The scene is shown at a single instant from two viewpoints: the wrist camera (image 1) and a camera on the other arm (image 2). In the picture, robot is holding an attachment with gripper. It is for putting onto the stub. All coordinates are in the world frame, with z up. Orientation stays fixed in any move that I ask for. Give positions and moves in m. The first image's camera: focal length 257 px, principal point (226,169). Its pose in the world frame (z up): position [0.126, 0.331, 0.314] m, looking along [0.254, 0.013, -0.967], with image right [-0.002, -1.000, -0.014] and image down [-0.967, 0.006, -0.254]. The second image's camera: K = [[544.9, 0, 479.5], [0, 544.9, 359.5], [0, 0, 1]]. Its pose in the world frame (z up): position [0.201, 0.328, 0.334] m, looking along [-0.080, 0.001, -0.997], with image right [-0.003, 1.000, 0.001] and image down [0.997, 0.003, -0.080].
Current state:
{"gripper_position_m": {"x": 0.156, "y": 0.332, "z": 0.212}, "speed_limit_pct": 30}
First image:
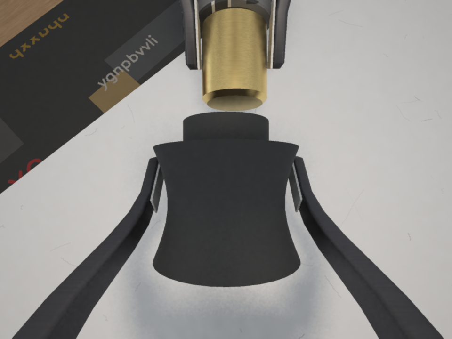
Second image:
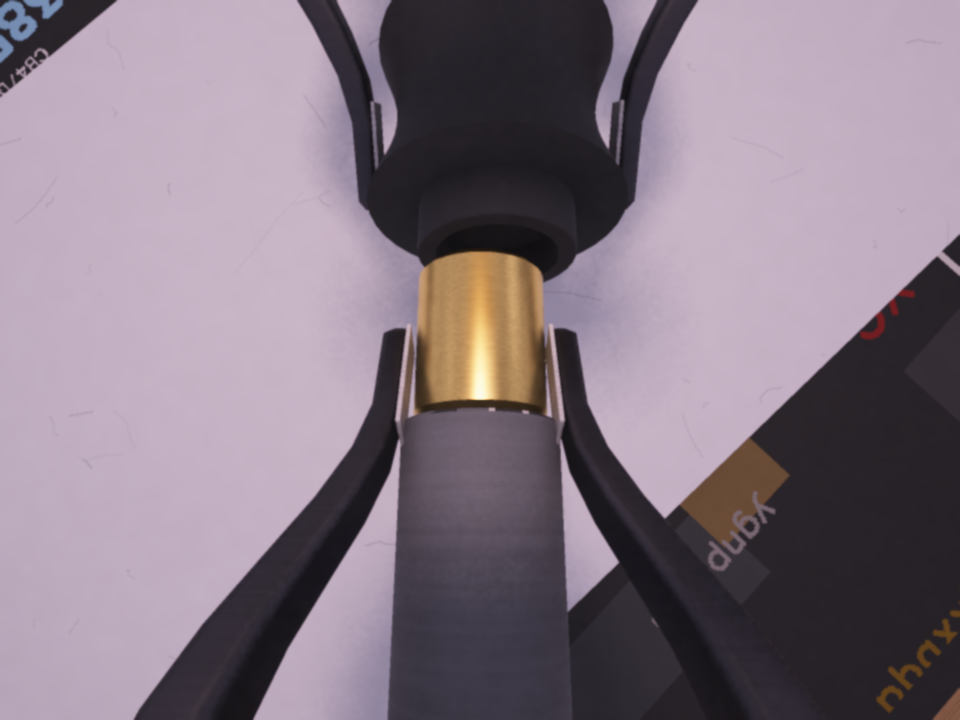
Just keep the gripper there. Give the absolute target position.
{"x": 0.156, "y": 0.332, "z": 0.212}

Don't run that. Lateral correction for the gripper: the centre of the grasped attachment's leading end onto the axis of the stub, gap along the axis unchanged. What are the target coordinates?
{"x": 0.155, "y": 0.329, "z": 0.216}
